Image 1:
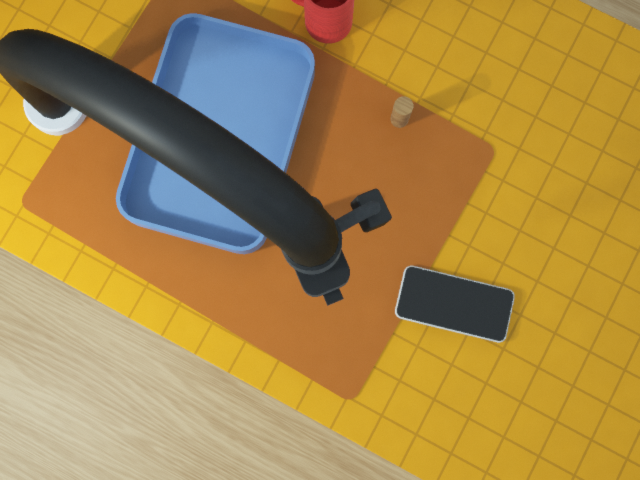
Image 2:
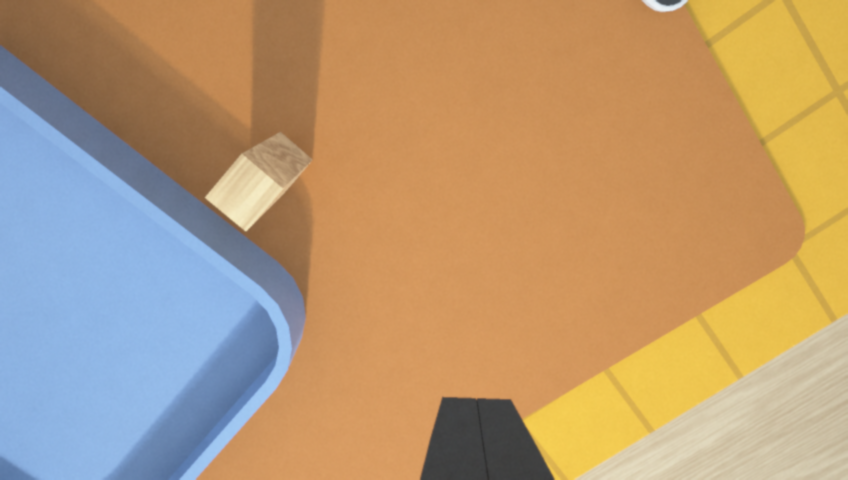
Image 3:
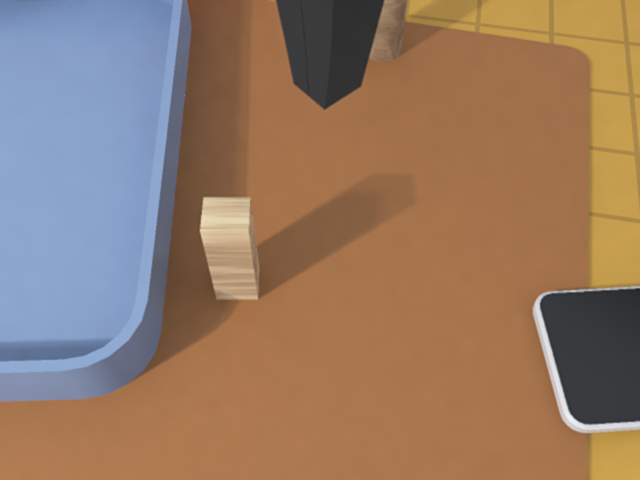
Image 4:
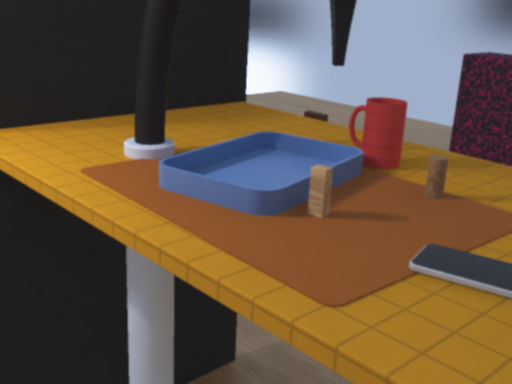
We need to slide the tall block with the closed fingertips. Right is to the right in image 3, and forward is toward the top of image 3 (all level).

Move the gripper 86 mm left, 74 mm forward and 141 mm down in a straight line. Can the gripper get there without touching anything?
Yes.
